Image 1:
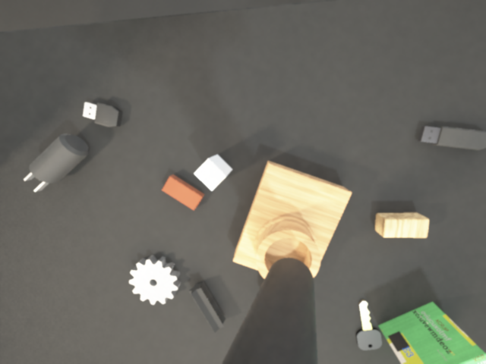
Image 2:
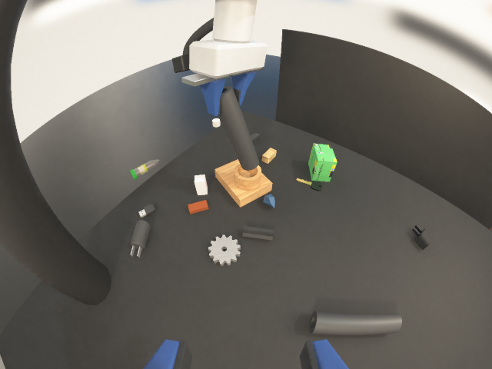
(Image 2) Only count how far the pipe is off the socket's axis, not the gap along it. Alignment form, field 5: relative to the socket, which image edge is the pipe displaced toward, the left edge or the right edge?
Right edge
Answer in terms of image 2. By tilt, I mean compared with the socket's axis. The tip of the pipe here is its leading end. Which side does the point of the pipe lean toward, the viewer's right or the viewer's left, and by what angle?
The viewer's right, 17°
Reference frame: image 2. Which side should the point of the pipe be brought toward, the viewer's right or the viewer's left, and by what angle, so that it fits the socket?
The viewer's left, 17°
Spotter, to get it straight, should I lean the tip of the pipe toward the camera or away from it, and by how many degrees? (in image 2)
Toward the camera, 2°
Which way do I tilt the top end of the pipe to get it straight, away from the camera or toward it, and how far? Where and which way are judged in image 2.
Away from the camera, 2 degrees
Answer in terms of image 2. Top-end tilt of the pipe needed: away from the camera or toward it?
The top end needs tilting 2° away from the camera.
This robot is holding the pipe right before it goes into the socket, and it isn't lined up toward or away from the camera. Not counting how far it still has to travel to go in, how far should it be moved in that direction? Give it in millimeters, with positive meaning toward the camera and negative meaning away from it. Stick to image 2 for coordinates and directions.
-3.1 mm
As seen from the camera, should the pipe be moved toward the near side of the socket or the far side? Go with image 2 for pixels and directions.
far
